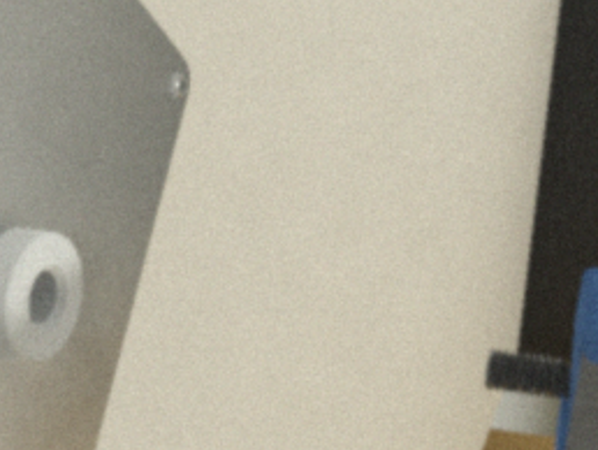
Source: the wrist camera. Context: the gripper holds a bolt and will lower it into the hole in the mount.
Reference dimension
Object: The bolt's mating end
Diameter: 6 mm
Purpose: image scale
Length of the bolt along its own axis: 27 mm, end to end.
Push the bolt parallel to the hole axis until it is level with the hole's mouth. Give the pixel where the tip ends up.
(56, 306)
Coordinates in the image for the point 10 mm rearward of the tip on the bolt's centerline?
(559, 379)
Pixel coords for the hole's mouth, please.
(48, 298)
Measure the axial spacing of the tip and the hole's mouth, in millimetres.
60 mm
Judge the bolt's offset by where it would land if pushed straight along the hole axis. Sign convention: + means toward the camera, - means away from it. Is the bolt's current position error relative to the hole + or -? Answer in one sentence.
The error is -.
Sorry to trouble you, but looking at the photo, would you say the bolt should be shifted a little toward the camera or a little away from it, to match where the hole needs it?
toward
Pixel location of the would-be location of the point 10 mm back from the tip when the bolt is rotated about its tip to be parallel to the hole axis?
(559, 379)
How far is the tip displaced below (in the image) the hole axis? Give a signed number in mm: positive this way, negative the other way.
1
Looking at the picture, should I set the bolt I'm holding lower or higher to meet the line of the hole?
higher
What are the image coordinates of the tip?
(488, 368)
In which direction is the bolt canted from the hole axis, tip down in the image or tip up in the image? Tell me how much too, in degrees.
0 degrees
